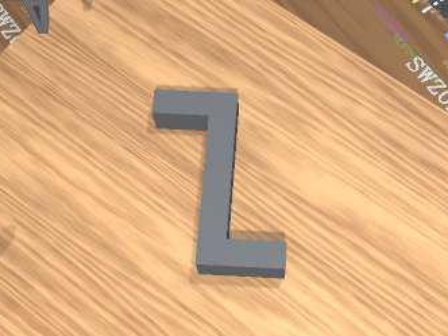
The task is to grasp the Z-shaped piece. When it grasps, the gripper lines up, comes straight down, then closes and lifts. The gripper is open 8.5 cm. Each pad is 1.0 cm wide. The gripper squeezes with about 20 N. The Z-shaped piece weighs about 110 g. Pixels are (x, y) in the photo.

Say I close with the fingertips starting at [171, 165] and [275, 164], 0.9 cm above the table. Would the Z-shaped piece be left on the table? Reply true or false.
false
